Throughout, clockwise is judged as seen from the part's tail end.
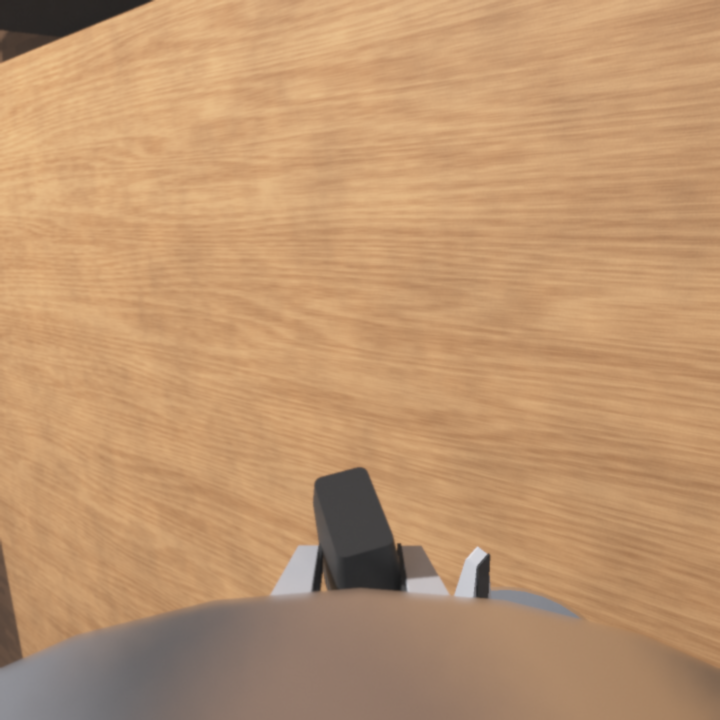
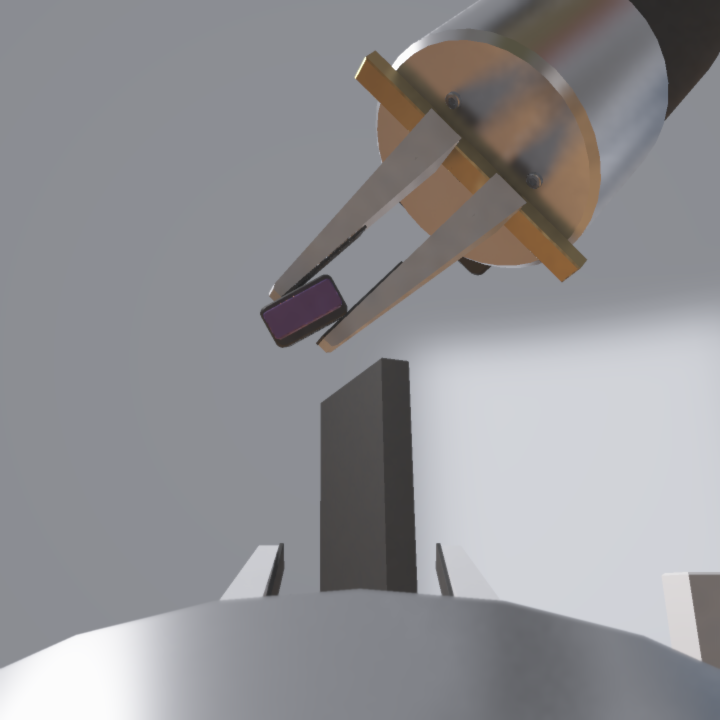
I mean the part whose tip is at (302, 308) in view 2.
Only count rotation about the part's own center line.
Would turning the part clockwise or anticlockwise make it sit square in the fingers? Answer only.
Clockwise
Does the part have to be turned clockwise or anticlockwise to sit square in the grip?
Clockwise
